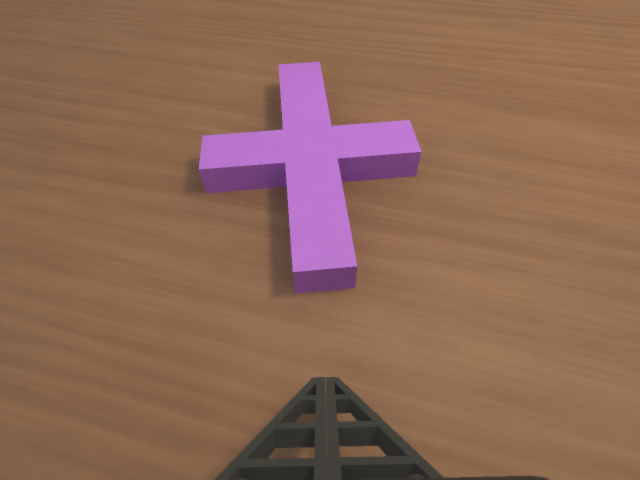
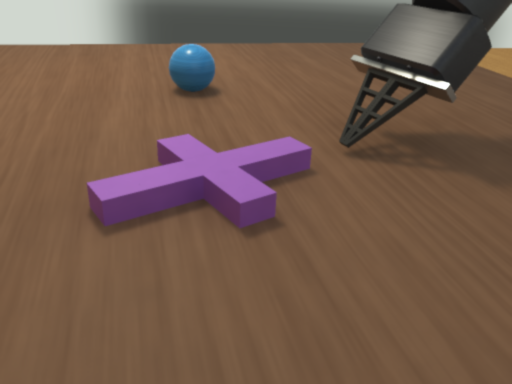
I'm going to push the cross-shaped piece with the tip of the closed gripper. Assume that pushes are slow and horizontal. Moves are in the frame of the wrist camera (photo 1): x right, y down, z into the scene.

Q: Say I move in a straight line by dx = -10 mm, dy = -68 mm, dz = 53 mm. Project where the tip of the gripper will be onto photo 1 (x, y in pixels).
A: [304, 213]

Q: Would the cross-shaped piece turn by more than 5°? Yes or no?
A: No

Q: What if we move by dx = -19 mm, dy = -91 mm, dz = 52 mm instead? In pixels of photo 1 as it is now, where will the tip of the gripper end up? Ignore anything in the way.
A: [286, 165]
